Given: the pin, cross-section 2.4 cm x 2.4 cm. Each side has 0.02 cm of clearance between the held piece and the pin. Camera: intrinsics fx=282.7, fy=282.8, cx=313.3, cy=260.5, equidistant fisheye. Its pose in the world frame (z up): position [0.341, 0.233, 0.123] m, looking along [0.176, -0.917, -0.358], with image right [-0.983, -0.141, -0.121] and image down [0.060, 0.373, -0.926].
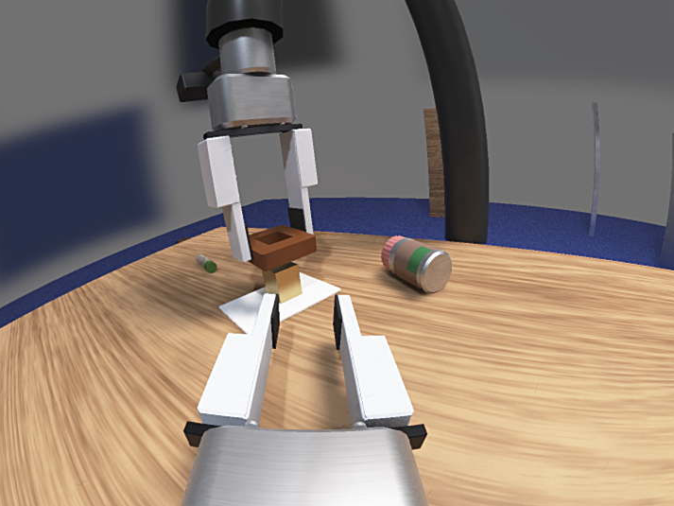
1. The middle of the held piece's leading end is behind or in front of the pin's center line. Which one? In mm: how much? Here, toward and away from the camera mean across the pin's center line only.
Can't tell exactly from this view: probably between 4.0 mm in front and 7.0 mm behind. A closer look or another angle would help.
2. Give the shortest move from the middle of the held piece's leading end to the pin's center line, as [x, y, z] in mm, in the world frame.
[-1.3, 0.1, 0.0]
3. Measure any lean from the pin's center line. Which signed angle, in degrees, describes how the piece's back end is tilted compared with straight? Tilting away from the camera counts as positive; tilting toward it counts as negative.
-4°
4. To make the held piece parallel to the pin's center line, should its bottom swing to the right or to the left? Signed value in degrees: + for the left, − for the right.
-2
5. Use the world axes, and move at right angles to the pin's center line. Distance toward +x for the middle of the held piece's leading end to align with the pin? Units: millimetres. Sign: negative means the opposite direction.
-1.3
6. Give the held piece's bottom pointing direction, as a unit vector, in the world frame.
[0.05, -0.05, -1.00]
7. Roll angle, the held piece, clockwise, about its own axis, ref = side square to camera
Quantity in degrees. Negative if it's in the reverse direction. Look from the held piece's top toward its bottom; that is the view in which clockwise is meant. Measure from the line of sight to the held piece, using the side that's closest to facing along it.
-30
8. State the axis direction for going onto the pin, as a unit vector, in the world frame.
[0.00, 0.00, -1.00]
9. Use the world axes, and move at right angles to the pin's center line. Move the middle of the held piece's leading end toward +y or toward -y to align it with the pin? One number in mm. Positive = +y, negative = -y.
0.1
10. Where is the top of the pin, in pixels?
(279, 265)
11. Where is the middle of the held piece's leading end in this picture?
(275, 252)
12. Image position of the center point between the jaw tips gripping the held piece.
(274, 247)
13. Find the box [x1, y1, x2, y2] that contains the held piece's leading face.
[236, 238, 318, 272]
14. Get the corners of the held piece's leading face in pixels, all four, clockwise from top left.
(236, 254), (283, 238), (318, 251), (265, 272)
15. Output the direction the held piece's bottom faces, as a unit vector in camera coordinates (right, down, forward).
[0.08, 0.91, 0.41]
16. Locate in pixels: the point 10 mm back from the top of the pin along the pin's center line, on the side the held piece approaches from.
(277, 255)
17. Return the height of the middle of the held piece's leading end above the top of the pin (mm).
12.2 mm
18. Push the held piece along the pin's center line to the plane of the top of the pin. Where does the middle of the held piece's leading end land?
(278, 265)
